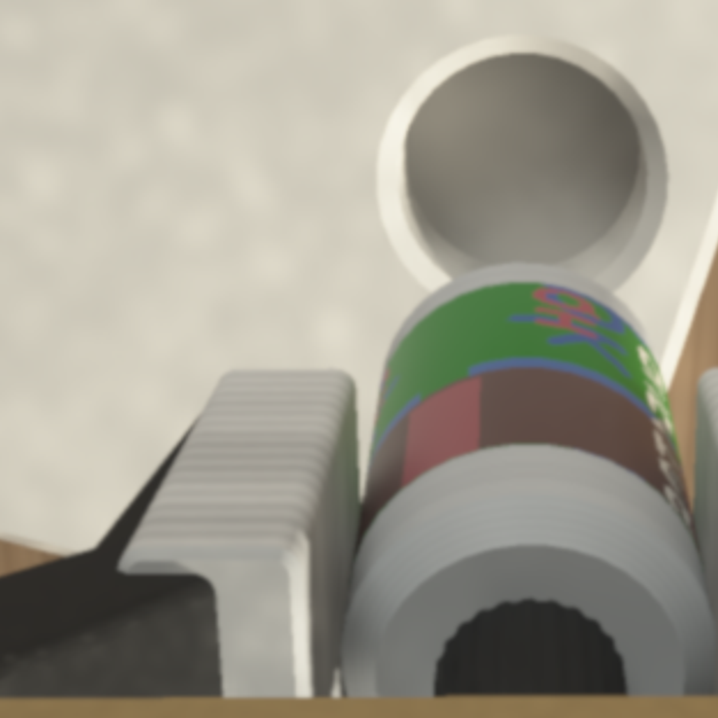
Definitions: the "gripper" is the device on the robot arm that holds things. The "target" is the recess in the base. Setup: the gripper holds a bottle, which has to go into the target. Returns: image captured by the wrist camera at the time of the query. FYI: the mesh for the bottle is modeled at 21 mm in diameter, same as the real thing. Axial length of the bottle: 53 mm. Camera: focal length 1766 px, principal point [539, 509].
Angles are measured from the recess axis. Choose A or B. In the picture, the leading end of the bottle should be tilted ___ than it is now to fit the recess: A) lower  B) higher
A
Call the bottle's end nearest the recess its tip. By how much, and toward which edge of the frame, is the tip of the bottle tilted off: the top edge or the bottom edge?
4° toward the top edge
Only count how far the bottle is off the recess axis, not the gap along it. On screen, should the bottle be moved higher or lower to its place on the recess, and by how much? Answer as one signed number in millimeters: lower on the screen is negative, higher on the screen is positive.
+5.3 mm
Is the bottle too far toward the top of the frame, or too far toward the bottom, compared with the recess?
Too far toward the bottom
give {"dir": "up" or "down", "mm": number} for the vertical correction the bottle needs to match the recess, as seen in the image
{"dir": "up", "mm": 5.3}
